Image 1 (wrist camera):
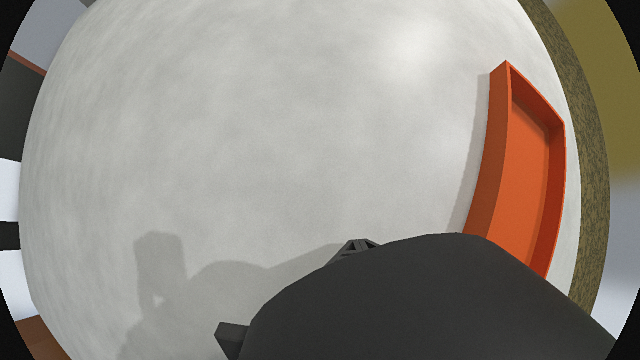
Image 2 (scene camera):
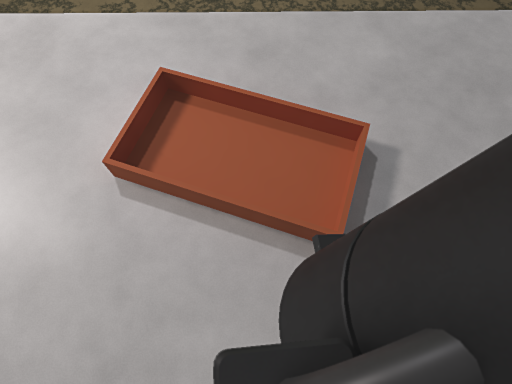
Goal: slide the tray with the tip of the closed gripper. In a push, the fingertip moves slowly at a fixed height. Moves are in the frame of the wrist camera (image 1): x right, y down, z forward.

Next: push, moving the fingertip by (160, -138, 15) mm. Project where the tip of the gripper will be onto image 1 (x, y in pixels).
(513, 66)

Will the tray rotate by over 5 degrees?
Yes

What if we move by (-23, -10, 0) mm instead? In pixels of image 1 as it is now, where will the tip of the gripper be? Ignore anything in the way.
(309, 230)

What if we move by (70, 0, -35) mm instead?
(512, 252)
